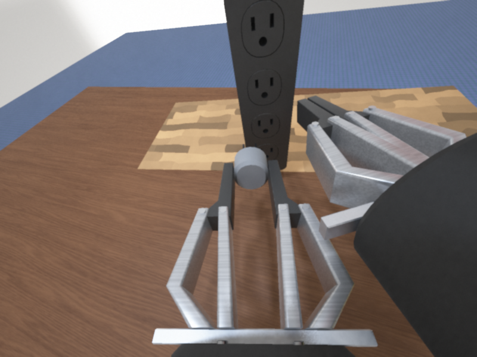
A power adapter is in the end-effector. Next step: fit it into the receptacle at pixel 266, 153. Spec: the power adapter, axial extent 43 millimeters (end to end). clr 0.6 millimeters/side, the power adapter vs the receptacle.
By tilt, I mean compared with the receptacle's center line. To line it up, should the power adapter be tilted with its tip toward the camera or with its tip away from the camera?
Tilt it 9° with its tip toward the camera.

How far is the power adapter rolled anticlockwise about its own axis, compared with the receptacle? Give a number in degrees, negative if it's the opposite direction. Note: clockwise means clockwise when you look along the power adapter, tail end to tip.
-3

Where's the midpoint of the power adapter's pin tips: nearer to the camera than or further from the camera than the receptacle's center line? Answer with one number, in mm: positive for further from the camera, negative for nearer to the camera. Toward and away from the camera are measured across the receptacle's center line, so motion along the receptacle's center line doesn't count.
-27

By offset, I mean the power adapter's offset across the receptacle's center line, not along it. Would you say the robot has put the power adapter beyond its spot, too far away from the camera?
No
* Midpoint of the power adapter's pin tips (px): [249, 149]
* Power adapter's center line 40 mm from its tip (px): [251, 175]
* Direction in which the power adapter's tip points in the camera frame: [0.02, -0.70, 0.71]
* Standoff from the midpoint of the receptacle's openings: 17 mm
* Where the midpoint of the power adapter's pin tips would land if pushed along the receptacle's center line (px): [249, 139]
